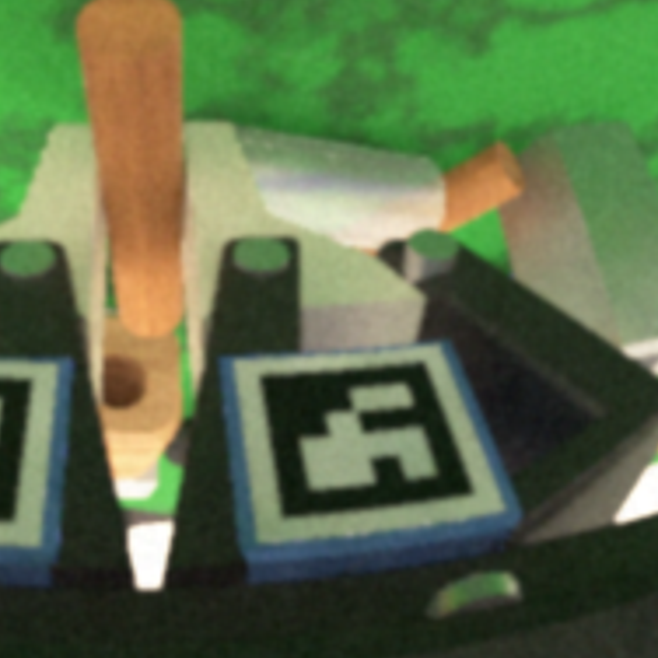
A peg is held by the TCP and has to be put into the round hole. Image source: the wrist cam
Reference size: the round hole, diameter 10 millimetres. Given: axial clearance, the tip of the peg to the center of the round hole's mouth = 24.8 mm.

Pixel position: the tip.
[151, 307]
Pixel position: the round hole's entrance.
[118, 381]
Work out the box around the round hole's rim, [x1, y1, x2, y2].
[87, 353, 147, 409]
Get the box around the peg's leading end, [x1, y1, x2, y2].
[119, 279, 183, 336]
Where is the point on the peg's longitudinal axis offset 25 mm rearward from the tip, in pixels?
[143, 211]
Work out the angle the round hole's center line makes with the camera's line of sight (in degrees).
19
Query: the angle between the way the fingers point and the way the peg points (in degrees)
68
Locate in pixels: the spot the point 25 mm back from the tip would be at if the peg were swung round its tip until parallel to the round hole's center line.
[183, 220]
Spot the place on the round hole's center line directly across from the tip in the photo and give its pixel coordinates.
[137, 325]
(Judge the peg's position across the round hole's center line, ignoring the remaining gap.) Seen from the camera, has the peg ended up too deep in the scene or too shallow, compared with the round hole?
Too deep
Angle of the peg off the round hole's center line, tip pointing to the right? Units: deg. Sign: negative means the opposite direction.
11
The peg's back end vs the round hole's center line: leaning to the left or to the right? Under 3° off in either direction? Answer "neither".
left
